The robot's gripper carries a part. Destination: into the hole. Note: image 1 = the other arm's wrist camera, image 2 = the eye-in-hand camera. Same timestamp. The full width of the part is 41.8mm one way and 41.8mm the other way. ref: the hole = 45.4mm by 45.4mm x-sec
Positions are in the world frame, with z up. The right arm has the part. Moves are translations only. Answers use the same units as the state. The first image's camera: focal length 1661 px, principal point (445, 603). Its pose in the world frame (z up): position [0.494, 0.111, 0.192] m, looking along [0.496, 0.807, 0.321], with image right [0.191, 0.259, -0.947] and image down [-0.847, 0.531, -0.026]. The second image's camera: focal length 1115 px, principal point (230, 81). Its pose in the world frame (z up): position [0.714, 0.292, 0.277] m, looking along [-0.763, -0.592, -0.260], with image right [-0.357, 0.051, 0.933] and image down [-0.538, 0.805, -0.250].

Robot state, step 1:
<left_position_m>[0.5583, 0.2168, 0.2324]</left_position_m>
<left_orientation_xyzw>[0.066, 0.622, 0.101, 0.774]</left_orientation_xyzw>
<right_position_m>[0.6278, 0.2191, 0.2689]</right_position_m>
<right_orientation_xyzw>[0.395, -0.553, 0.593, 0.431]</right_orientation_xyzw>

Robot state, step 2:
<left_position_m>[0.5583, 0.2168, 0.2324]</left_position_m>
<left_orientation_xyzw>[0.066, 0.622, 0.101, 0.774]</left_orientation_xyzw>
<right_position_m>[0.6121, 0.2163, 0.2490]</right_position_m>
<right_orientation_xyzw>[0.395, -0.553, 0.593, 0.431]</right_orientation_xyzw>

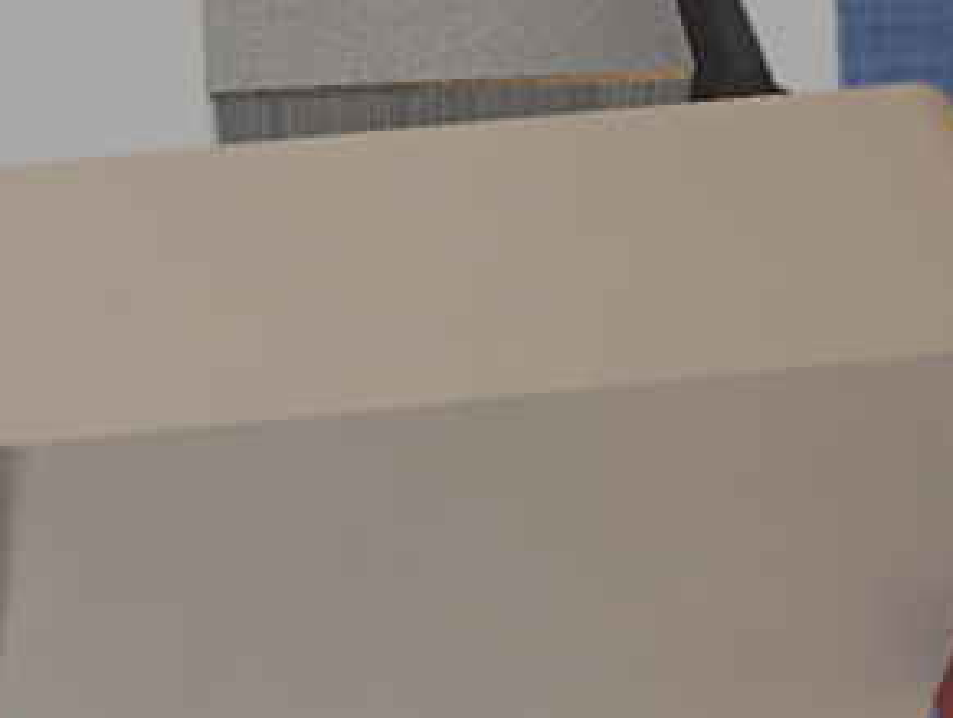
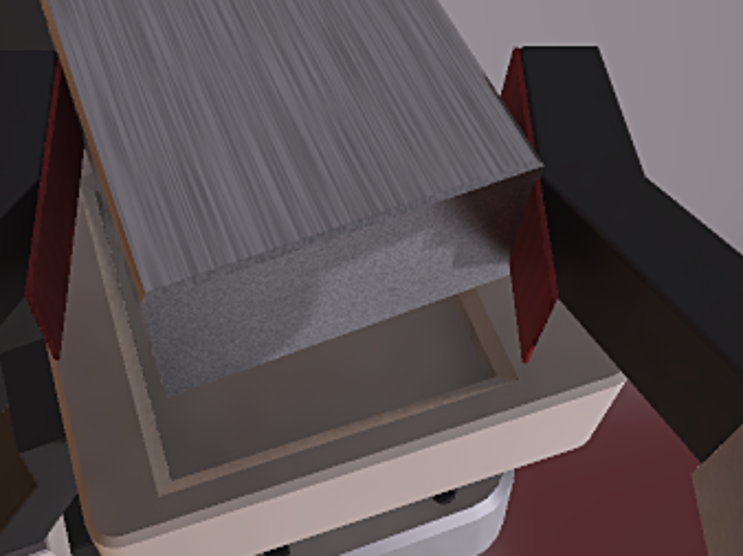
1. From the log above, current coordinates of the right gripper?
[0.6121, 0.2163, 0.2490]
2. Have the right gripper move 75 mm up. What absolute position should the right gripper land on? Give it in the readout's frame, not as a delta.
[0.6121, 0.2163, 0.3240]
